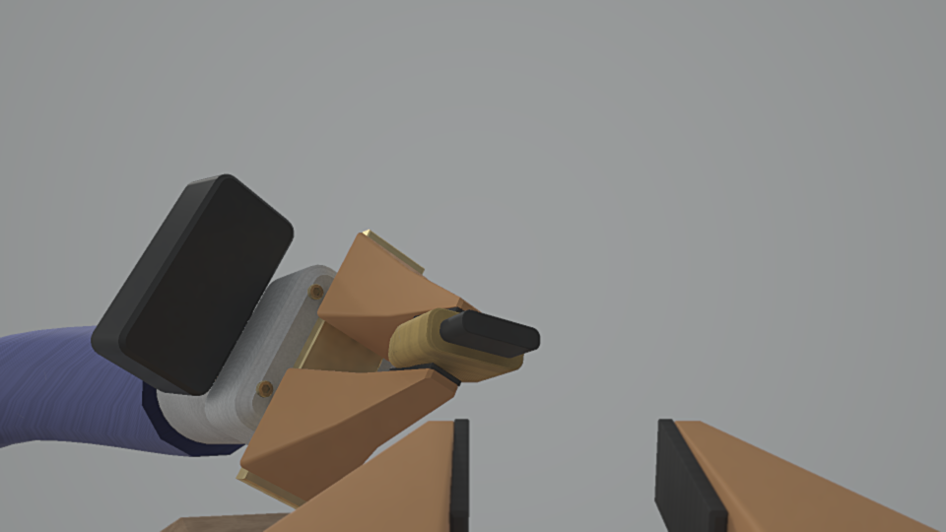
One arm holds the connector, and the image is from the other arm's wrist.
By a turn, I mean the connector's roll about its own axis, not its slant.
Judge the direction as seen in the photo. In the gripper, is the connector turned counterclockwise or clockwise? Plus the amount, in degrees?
17° counterclockwise
